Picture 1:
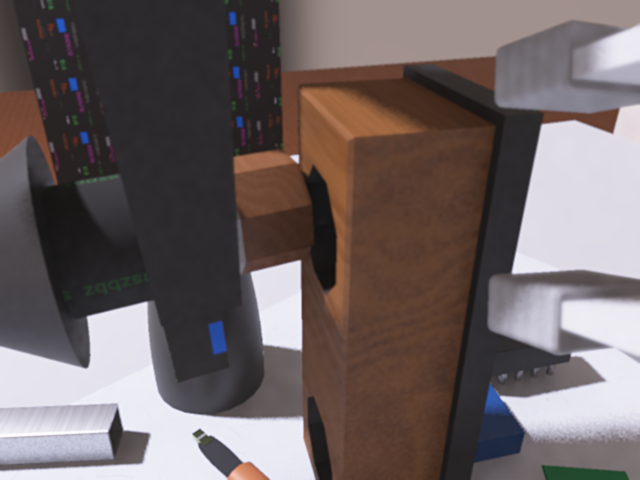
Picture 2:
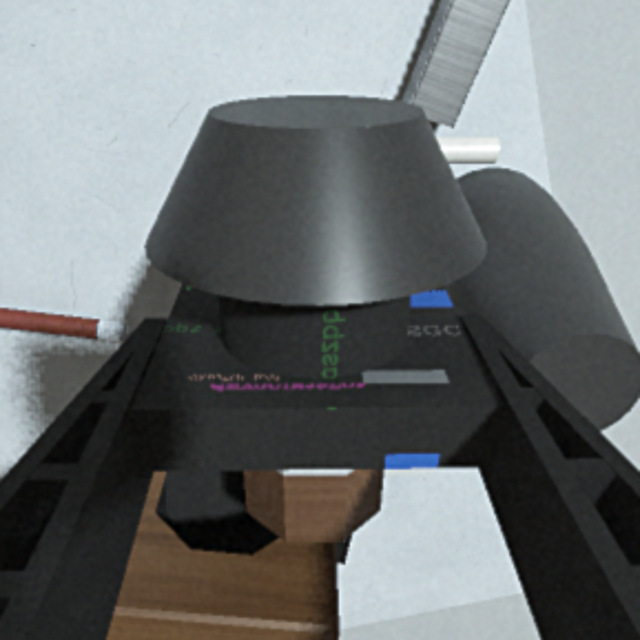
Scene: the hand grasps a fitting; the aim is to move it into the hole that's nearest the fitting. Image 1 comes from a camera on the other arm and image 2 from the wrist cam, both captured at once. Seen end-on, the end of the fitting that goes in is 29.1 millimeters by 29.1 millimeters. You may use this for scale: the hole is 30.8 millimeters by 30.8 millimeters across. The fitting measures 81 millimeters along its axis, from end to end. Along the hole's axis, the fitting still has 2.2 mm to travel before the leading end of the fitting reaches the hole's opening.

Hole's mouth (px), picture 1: [319, 230]
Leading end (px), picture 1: [295, 204]
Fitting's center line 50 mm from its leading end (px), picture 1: [107, 243]
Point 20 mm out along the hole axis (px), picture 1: [239, 239]
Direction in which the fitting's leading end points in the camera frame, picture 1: [0.93, -0.22, 0.31]
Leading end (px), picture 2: [313, 496]
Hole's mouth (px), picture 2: [229, 498]
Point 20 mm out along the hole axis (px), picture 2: [235, 429]
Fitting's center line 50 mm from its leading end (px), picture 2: [314, 292]
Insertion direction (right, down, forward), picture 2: [-0.13, 0.82, 0.56]
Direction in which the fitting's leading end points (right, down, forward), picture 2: [0.00, 0.85, 0.53]
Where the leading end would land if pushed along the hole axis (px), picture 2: [311, 503]
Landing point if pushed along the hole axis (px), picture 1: [302, 203]
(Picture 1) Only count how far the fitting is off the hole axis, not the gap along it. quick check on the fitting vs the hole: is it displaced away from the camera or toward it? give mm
away from the camera, 17 mm
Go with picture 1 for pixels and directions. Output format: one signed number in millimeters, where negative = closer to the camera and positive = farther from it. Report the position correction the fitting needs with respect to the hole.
-17
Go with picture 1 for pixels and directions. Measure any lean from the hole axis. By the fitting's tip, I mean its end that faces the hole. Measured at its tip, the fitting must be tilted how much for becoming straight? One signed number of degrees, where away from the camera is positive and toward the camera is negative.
-6°
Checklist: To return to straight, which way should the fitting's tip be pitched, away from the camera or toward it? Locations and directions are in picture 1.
The tip should be pitched 6° toward the camera.
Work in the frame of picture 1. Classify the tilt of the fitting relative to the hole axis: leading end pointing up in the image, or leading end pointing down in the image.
Up
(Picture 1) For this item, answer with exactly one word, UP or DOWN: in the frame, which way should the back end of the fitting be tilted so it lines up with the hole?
UP
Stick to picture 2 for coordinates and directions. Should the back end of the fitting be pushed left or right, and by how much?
Right, 8°
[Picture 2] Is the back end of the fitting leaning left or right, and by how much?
Left, 8°
